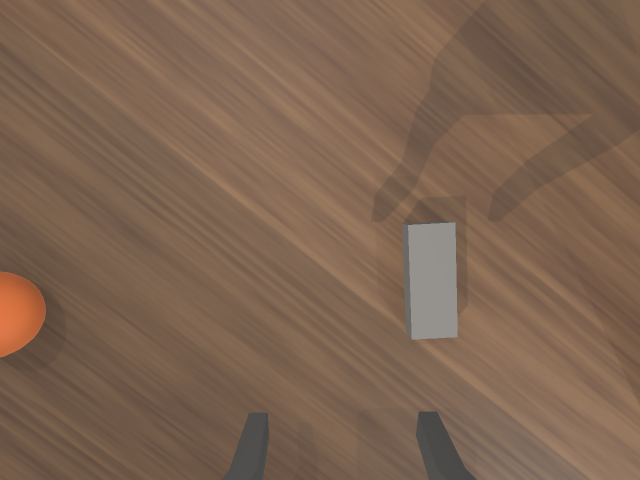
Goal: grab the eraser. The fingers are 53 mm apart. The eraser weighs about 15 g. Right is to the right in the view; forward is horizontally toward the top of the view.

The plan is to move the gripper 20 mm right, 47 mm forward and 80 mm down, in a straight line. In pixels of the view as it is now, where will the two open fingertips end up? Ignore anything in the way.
[322, 260] and [415, 260]

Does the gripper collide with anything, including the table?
Yes

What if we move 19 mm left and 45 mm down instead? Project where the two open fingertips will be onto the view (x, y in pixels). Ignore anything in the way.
[241, 369] and [351, 368]

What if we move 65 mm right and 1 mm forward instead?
[450, 422] and [598, 421]
